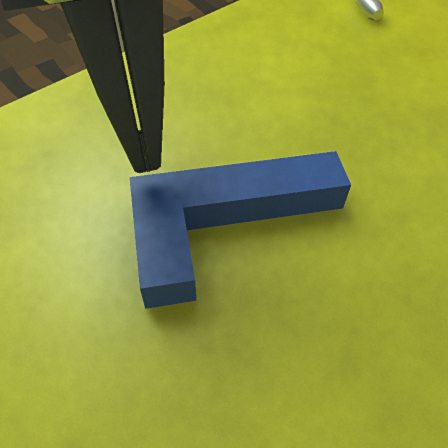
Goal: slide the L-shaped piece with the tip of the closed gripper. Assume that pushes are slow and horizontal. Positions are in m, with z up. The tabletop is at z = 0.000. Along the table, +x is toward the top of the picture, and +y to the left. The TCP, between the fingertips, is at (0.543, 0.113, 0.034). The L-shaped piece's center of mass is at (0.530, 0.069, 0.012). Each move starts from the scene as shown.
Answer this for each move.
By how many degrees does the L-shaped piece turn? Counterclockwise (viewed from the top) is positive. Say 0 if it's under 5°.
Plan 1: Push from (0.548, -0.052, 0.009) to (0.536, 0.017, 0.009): 0
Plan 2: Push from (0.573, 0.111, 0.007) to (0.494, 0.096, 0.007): 38
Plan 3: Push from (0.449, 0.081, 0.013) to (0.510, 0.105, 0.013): -26
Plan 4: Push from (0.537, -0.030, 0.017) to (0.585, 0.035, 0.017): 33
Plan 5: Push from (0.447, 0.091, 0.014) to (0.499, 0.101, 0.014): -16
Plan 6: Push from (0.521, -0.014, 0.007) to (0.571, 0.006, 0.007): 26
